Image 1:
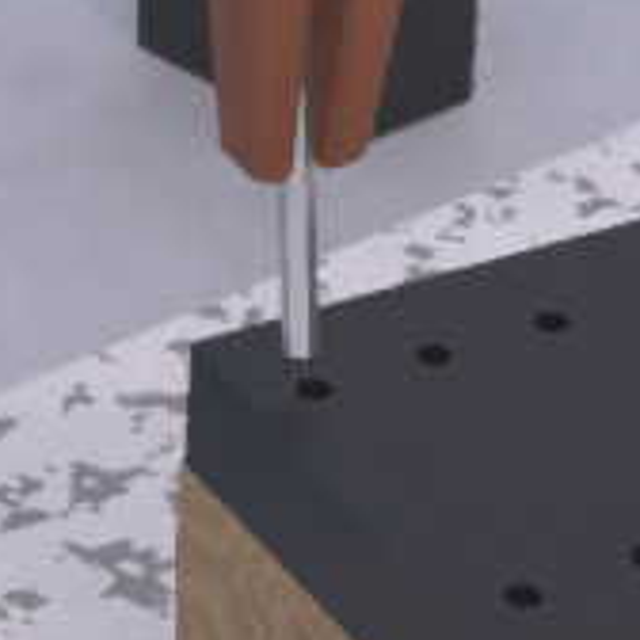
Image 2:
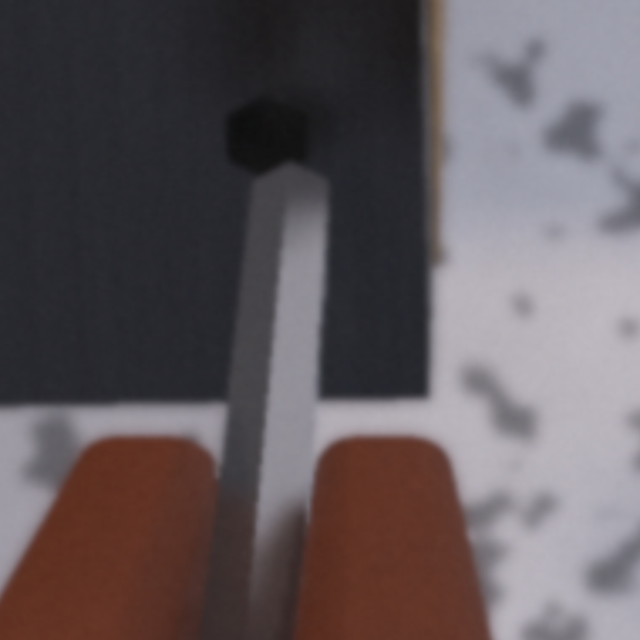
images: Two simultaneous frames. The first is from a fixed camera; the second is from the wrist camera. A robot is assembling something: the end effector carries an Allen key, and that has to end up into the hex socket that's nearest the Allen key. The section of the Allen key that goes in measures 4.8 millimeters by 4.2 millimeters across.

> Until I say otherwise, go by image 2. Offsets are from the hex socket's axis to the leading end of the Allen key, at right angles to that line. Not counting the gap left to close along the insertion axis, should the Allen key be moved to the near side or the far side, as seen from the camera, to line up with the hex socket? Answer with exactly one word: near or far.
near
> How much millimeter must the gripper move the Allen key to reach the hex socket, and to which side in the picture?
2 mm to the left
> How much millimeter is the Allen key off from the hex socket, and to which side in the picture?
2 mm to the right
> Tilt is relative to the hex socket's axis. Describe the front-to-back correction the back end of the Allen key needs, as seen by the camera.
Leaning toward the camera
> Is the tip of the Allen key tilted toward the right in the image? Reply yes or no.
no
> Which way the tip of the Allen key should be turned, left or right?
It should be turned to the right.
